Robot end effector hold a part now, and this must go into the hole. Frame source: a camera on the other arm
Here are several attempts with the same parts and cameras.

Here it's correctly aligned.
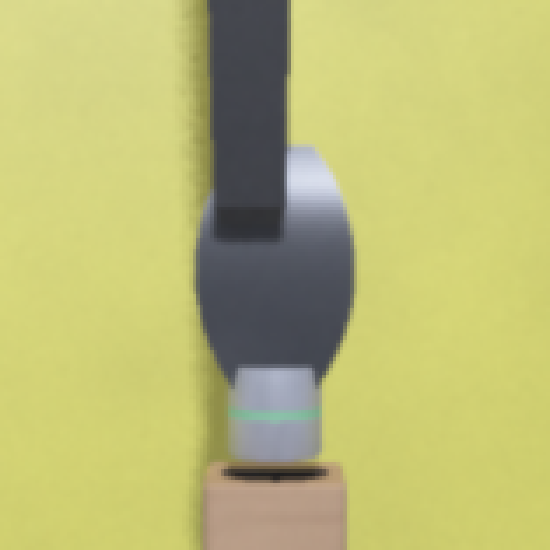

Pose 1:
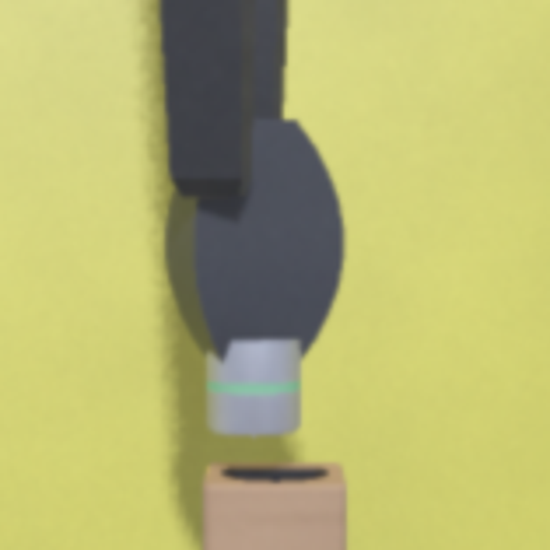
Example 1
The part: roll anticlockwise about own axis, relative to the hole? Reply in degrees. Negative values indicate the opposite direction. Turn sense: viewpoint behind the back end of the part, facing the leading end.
22

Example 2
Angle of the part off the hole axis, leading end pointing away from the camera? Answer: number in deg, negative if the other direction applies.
0

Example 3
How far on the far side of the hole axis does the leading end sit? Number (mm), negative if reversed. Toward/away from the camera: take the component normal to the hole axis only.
0

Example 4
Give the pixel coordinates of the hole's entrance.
(275, 472)

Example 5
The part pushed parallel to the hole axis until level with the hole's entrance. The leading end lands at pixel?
(254, 472)

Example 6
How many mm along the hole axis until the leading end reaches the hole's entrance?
5 mm

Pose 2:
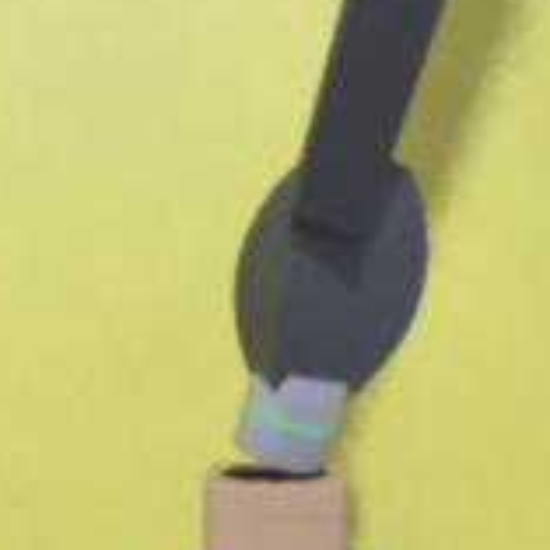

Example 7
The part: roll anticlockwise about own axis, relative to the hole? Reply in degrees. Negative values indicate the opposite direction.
32

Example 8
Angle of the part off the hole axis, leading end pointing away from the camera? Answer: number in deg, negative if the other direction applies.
8

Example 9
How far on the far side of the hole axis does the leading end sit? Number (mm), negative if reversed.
-3

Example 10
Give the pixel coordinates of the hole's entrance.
(275, 472)

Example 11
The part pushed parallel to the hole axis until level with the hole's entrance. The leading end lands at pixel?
(277, 477)

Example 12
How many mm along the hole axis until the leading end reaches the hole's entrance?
2 mm
